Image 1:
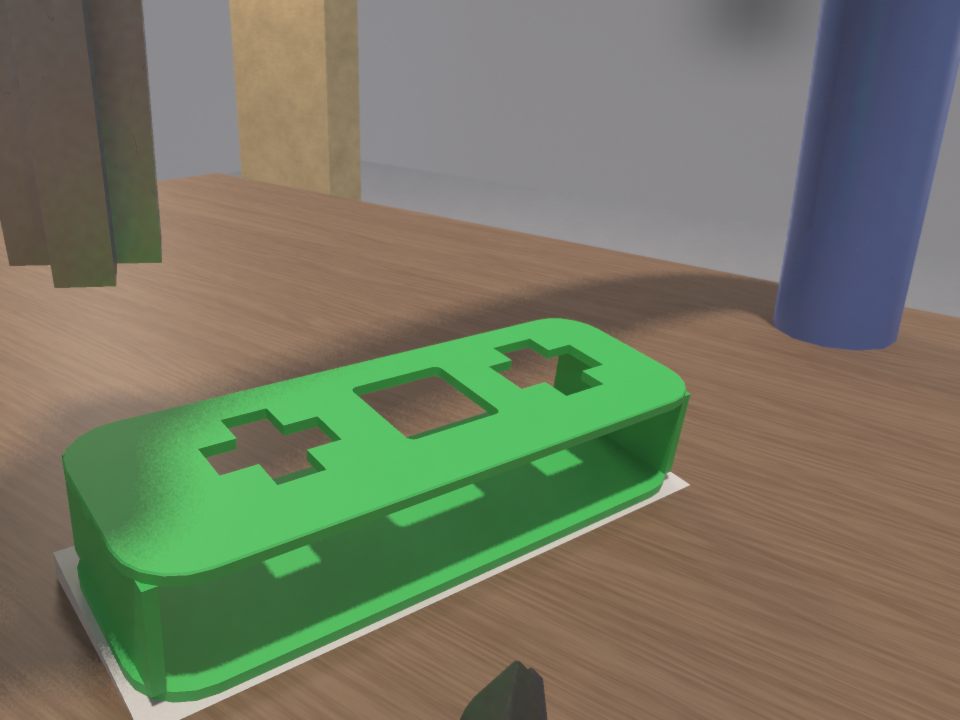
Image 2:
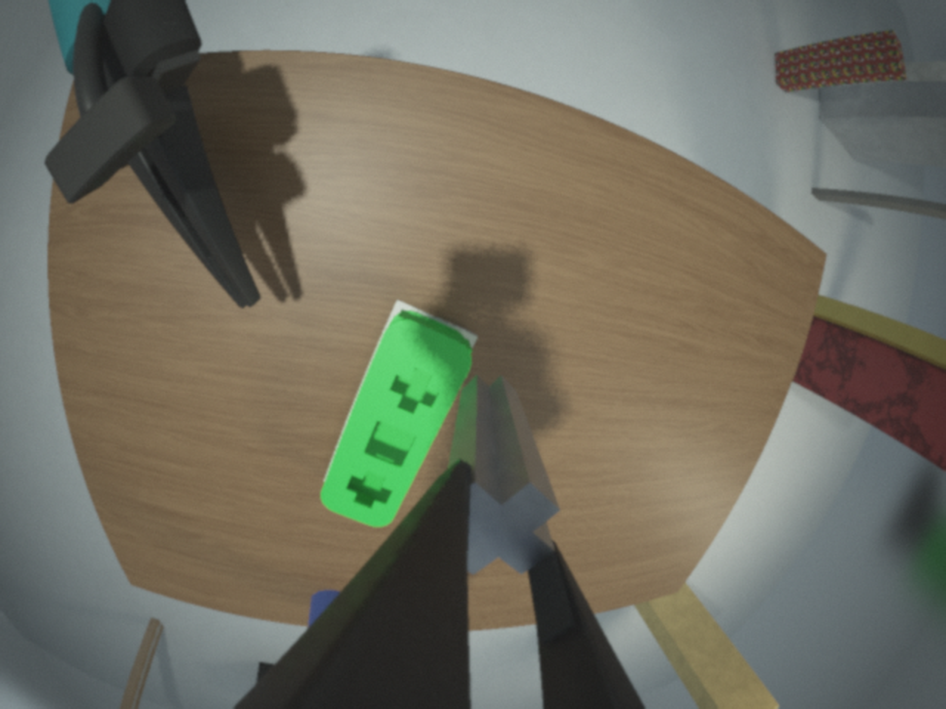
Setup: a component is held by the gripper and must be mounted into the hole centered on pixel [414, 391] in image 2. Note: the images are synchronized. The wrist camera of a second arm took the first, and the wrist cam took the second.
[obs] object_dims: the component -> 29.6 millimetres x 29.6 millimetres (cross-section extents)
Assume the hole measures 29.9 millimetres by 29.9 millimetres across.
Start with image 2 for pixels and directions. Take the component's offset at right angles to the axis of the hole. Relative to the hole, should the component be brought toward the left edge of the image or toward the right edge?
It should be brought toward the left edge.
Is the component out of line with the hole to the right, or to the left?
right
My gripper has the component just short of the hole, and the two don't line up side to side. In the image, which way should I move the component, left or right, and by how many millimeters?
Left, 42.5 mm
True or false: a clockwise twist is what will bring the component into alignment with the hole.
False
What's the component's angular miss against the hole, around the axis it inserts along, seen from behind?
20 degrees clockwise
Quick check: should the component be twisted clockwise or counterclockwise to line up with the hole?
counterclockwise
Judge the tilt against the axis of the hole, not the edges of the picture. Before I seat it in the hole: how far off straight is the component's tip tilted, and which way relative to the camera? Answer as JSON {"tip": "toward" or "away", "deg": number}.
{"tip": "away", "deg": 8}
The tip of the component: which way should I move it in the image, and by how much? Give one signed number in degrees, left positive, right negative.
6°
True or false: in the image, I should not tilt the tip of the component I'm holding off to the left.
False
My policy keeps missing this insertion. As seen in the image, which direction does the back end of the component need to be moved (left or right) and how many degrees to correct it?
Right, 6 degrees
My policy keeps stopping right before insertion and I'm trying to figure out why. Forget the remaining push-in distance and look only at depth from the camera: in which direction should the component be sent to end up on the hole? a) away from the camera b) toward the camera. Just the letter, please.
a
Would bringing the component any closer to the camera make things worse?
Yes
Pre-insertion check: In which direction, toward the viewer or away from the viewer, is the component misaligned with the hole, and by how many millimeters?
Toward the viewer, 5.7 mm
